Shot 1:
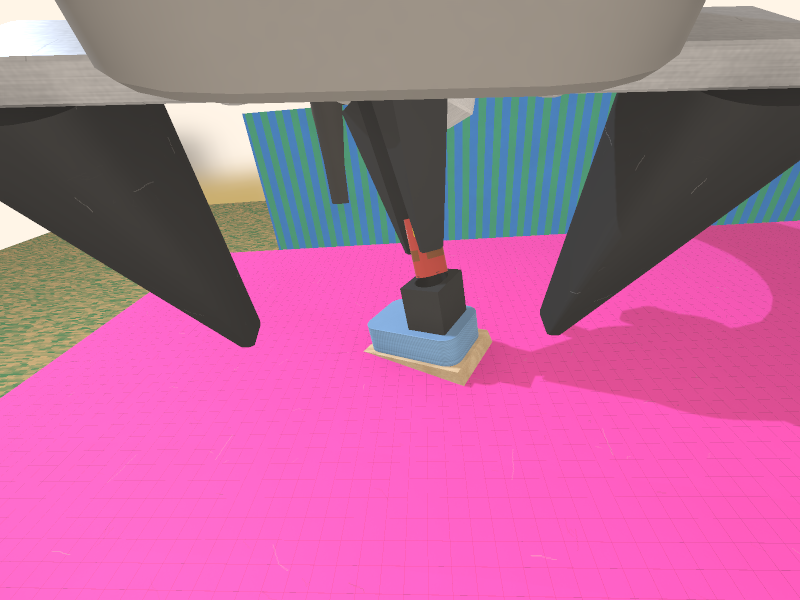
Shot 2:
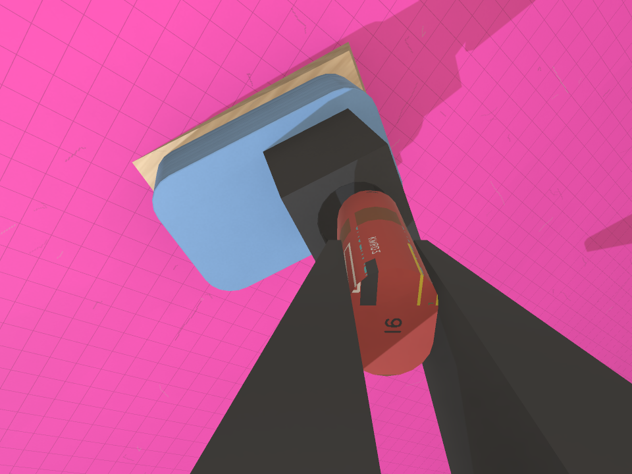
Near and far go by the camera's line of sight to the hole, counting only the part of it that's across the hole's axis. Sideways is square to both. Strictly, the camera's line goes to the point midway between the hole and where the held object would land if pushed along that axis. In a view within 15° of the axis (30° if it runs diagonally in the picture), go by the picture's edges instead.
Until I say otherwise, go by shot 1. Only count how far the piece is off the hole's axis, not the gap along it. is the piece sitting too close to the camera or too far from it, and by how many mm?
too close to the camera, 0.6 mm
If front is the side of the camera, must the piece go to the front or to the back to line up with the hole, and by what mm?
To the back, 0.6 mm.
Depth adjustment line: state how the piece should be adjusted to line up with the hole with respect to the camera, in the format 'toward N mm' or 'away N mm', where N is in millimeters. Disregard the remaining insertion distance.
away 0.6 mm
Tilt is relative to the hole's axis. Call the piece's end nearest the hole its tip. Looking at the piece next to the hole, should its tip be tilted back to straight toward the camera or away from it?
Its tip should be tilted back away from the camera.
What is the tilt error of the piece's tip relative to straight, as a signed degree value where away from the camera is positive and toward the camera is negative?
-15°
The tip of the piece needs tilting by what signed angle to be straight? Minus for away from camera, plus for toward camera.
-15°
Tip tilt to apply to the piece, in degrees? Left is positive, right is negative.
+3°
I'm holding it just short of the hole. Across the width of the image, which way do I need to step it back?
To the left.
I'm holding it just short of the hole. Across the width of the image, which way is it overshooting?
To the right.
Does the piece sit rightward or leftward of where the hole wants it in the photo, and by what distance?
Rightward, 0.9 mm
